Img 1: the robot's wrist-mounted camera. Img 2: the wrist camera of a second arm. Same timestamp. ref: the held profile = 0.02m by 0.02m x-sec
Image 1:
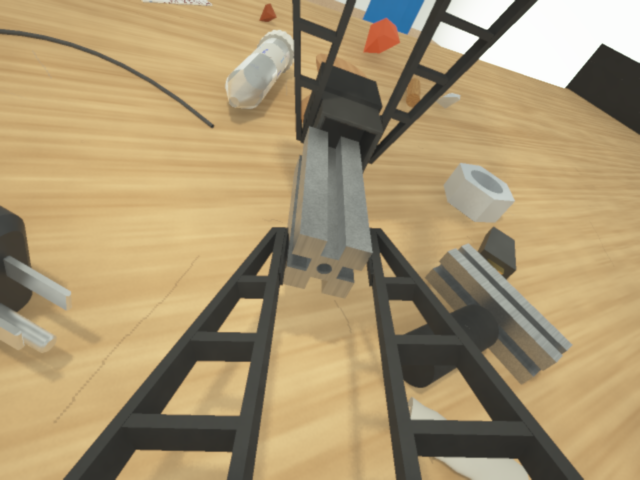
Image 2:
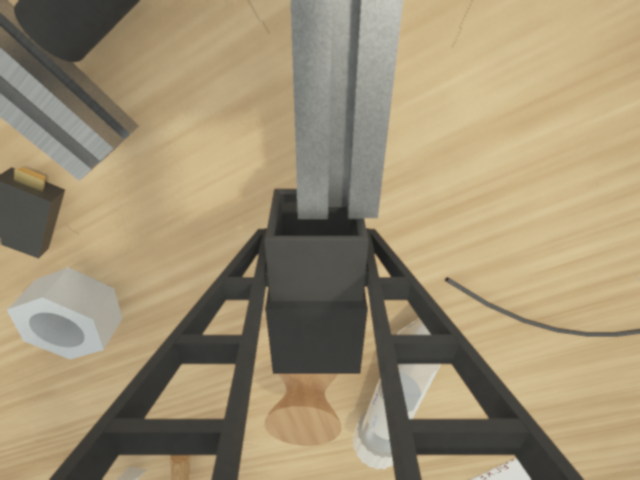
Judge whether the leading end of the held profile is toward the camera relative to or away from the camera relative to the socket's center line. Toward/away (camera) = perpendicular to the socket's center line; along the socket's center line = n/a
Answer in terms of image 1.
away
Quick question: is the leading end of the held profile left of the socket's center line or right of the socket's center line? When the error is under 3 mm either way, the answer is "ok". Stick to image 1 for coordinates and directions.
left
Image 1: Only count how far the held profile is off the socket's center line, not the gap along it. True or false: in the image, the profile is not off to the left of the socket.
False
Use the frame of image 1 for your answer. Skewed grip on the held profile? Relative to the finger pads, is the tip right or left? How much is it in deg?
0°
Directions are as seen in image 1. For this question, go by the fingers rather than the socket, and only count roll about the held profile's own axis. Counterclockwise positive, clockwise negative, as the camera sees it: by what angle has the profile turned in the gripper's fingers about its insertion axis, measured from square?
-19°
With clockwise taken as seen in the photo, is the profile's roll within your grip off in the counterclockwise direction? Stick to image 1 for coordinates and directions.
No
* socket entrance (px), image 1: [341, 150]
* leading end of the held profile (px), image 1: [325, 156]
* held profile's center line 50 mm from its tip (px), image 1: [324, 240]
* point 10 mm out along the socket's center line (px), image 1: [342, 163]
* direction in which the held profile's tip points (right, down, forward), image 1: [0.02, -0.66, 0.75]
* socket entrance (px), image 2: [316, 211]
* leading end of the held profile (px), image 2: [335, 198]
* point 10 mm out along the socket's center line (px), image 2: [316, 177]
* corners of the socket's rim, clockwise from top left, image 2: [280, 191], [352, 191], [359, 234], [273, 234]
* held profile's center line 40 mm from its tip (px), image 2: [341, 32]
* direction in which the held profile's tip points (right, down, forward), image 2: [0.00, 0.80, 0.60]
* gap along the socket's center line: 1.8 mm
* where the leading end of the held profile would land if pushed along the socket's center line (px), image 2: [335, 203]
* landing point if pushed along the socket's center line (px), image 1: [325, 154]
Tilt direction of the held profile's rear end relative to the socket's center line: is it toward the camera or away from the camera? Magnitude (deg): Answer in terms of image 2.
0°
